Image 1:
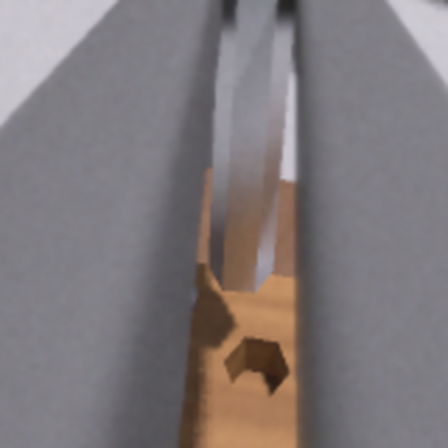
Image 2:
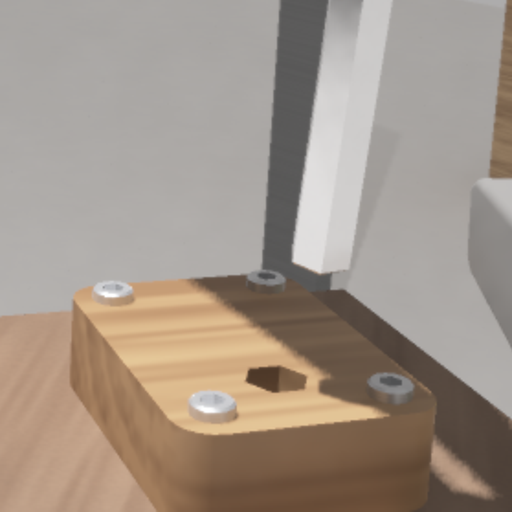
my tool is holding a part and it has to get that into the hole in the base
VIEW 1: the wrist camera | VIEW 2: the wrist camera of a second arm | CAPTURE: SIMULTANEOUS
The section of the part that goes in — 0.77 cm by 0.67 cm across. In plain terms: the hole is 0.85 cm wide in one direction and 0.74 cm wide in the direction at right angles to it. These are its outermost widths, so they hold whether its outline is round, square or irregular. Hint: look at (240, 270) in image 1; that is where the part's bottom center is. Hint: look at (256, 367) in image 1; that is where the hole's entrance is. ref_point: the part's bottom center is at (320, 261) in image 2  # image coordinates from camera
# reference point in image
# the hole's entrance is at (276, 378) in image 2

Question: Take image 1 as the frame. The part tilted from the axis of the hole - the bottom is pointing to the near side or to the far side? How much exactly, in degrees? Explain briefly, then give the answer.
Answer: If it were straight, the part would be seen about 29° from end-on
It's seen about 38° from end-on
Its rear end leans 38 - 29 = 9° to the far side, so its bottom points to the near side
Final answer: 9° to the near side
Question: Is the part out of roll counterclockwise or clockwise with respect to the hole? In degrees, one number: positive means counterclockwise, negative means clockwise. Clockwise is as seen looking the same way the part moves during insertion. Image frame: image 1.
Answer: 6
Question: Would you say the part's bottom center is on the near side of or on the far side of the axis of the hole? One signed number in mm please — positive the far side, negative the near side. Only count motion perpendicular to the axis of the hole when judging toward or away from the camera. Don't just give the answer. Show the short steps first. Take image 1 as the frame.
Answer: Image 1: bottom at (240, 270), hole at (256, 367)
Image 2: bottom at (320, 261), hole at (276, 378)
Let g be the gap along the axis, d the offset away from image 1's camera, and s the offset to the right in image 1
s ≈ -2.4 mm
In image 1 it looks 10.6 mm out along the axis: 0.43 g + 0.9 d + 0.01 s = 10.6
In image 2 it looks 14.3 mm out along the axis: 0.92 g - 0.33 d - 0.23 s = 14.3
Solving: g = 16.4 mm, d = 4.0 mm
Final answer: 4.0
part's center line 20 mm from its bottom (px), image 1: (247, 156)
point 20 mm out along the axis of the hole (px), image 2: (287, 224)
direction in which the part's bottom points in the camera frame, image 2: [-0.09, 0.94, 0.34]
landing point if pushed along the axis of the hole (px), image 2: (310, 388)
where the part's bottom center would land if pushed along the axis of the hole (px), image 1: (238, 336)
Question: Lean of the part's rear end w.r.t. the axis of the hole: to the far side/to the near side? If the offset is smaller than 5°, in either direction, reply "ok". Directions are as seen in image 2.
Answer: near side
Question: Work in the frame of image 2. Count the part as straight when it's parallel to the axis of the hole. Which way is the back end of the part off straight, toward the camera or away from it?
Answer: Toward the camera, by 8°.
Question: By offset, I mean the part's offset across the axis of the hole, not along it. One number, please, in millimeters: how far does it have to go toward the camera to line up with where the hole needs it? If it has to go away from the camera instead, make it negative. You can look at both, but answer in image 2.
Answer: -1.9 mm
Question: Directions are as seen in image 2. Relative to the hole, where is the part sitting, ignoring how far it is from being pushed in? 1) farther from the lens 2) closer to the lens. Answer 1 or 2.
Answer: 2
